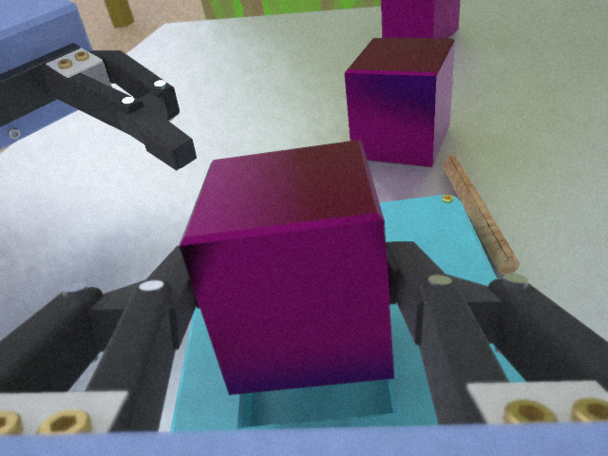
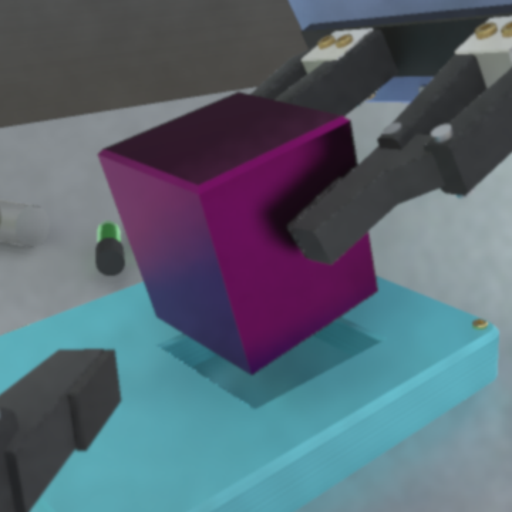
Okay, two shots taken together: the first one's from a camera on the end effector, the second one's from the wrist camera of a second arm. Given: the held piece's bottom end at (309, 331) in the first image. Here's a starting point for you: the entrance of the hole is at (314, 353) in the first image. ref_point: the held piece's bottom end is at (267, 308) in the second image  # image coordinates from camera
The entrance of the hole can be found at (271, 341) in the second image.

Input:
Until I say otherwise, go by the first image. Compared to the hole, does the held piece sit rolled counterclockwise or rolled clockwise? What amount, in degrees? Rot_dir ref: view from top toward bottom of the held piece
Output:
0°

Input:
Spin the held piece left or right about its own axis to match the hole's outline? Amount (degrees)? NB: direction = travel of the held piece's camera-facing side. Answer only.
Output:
0°

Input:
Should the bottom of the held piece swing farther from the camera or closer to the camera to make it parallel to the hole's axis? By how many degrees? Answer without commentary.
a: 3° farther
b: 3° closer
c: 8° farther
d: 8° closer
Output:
c

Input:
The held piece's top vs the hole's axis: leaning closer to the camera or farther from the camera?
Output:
Farther

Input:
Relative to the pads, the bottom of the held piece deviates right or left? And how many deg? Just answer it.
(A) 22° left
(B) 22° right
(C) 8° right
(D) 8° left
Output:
C

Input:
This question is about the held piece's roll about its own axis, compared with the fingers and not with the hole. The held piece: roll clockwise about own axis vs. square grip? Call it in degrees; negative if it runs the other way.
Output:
1
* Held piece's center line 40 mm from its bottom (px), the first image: (287, 211)
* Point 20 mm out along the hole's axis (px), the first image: (305, 309)
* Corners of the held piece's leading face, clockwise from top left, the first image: (249, 295), (370, 282), (389, 378), (235, 394)
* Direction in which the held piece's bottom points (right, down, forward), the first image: [0.14, 0.84, 0.52]
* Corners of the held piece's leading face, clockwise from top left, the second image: (163, 320), (277, 254), (372, 295), (253, 375)
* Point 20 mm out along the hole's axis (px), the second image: (263, 274)
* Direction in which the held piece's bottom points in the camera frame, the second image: [0.14, 0.81, 0.57]
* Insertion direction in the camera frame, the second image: [0.04, 0.87, 0.49]
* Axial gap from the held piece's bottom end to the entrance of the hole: 10.2 mm
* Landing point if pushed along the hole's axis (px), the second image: (271, 341)
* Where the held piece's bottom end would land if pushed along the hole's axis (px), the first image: (314, 353)
